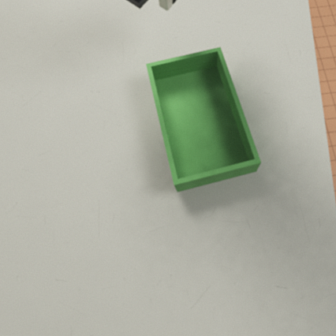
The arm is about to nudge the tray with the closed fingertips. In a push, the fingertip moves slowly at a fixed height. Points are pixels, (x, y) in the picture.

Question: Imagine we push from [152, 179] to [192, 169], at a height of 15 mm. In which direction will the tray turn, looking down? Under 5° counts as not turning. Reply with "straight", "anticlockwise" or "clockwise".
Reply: anticlockwise
